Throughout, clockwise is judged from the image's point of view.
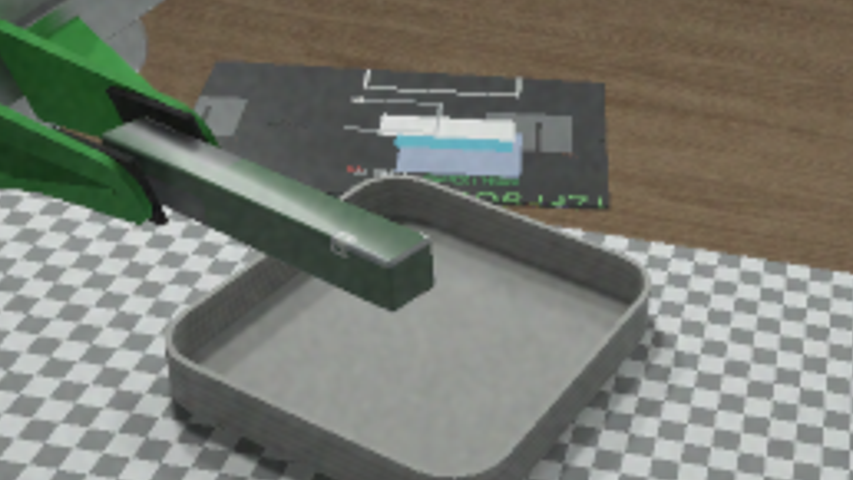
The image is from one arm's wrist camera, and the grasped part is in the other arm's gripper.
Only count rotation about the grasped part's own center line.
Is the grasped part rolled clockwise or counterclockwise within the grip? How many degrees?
clockwise, 15 deg
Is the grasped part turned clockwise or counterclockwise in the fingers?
clockwise
